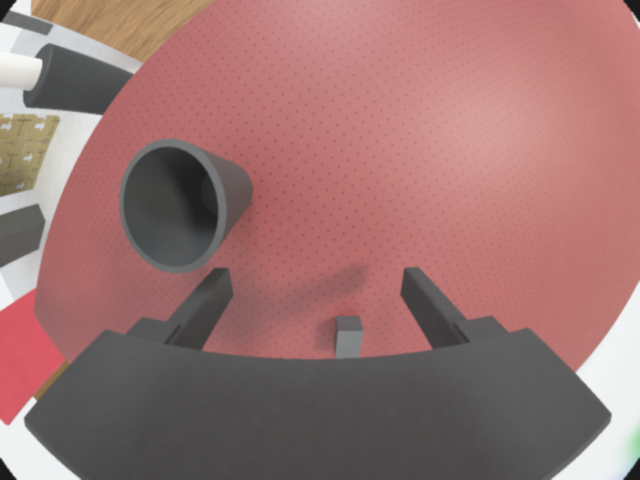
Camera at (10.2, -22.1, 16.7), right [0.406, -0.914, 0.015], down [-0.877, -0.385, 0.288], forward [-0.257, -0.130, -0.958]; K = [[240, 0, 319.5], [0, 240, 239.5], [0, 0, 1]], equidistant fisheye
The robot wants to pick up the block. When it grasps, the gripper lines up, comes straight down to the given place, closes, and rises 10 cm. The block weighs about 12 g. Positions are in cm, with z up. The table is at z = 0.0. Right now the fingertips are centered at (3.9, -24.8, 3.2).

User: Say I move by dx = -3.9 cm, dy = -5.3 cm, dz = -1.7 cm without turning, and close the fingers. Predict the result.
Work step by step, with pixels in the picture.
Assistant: Open fingertips: (289, 335) and (420, 329)
Their height above the table: 1.5 cm
Way in: clear.
The fingers overlap it by 0.5 cm from their tips.
Width at the pads: 2.0 cm
Once gripped, the pads press on it head-on.
Weight: about 12 g
Center of mass: (347, 337), 0.8 cm horizontally from the middle of where it's gripped
The pads can hold that.
Answer: It's held firmly, and lifts cleanly.
